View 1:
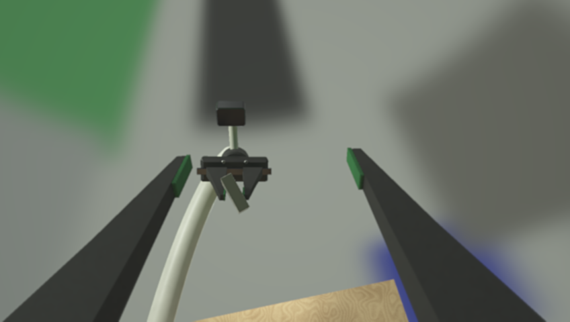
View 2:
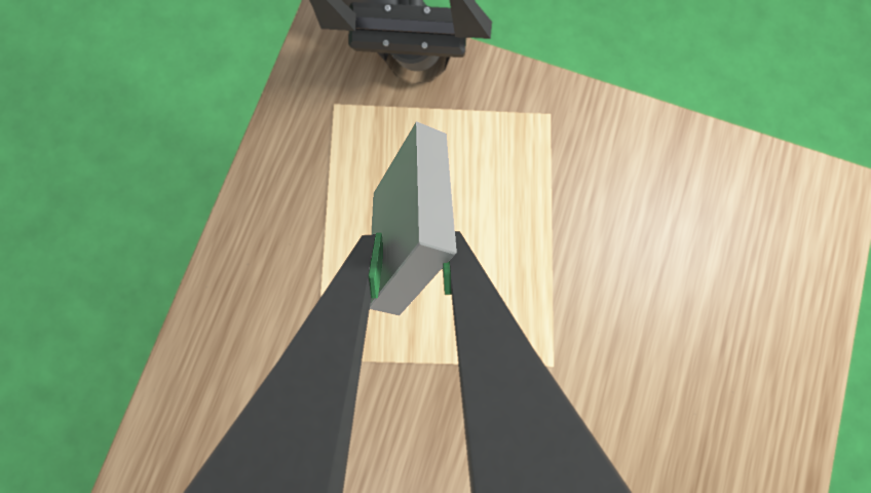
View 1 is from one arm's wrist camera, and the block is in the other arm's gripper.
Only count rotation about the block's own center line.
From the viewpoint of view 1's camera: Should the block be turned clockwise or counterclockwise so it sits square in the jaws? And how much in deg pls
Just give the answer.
clockwise, 29.0°
